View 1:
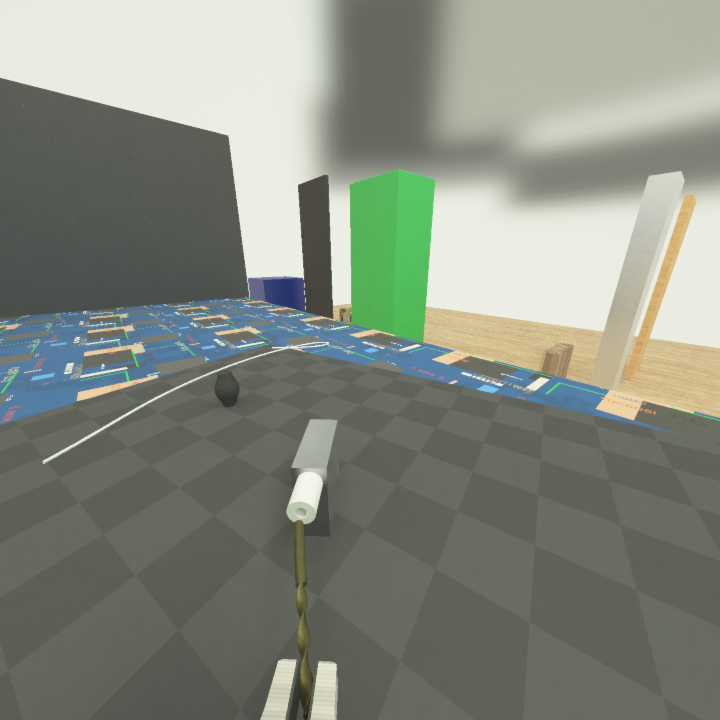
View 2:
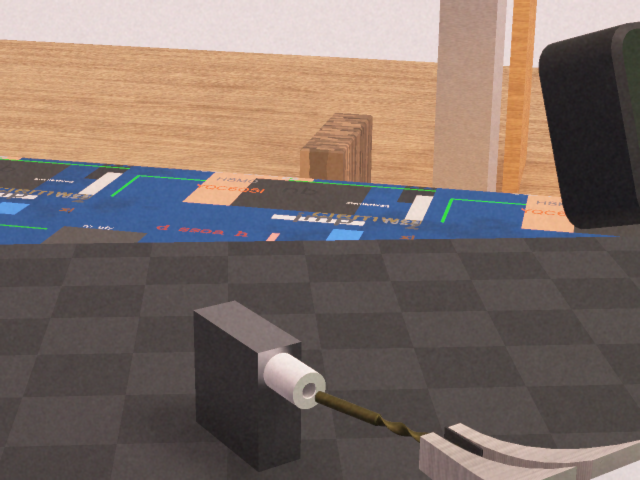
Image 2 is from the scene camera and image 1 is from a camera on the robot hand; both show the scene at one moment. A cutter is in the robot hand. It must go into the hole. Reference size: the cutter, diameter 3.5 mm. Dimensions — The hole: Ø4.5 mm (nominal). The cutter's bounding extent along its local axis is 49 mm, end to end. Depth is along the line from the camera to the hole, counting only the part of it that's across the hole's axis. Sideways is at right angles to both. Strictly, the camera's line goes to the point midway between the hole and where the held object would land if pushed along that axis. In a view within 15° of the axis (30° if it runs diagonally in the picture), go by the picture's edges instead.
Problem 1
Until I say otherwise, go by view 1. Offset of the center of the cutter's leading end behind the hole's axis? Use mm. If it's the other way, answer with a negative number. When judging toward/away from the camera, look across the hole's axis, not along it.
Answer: 0
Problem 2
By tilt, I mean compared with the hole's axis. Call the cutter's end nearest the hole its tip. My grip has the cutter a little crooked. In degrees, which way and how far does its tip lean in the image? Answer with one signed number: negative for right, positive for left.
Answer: 16°
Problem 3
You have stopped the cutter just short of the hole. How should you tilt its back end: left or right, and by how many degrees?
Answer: Left, 16°
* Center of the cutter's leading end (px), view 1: [298, 522]
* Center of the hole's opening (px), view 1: [301, 513]
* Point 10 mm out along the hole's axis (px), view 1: [294, 536]
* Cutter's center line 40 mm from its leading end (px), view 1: [305, 662]
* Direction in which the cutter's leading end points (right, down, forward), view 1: [-0.24, -0.33, 0.91]
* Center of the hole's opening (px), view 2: [309, 390]
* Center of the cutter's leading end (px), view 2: [317, 396]
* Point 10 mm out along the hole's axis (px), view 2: [328, 403]
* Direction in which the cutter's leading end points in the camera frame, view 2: [-0.77, -0.22, 0.59]
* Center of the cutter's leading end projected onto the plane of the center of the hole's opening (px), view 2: [309, 390]
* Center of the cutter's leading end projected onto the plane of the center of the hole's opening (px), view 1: [301, 513]
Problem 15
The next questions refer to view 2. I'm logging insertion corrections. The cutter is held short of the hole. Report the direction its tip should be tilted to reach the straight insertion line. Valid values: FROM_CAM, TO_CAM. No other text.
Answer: FROM_CAM
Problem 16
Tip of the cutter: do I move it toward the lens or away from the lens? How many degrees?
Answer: Away from the lens, 13°
